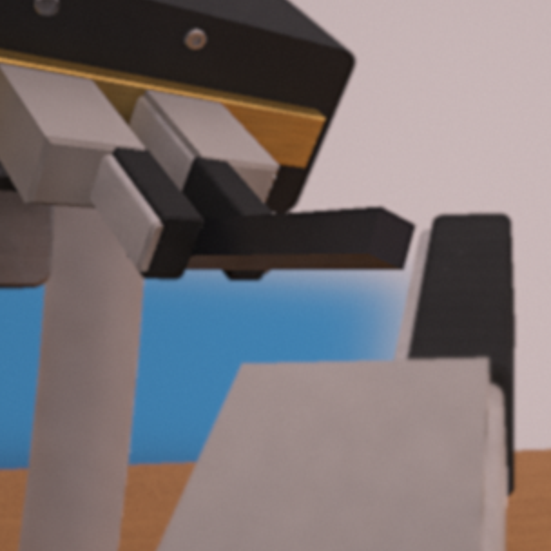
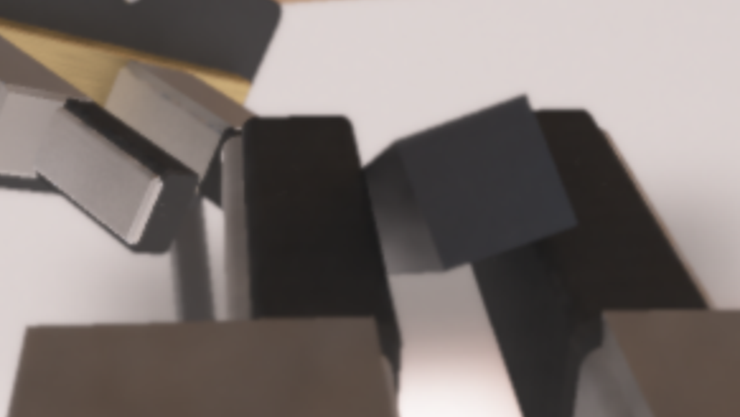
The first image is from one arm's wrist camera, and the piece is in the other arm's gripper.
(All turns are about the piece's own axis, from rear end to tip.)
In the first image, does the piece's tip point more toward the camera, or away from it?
Toward
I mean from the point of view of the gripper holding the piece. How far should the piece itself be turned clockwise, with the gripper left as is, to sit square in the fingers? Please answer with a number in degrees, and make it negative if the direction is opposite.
18
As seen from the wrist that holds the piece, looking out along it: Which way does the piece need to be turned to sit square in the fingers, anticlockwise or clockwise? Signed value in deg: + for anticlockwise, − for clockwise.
-18
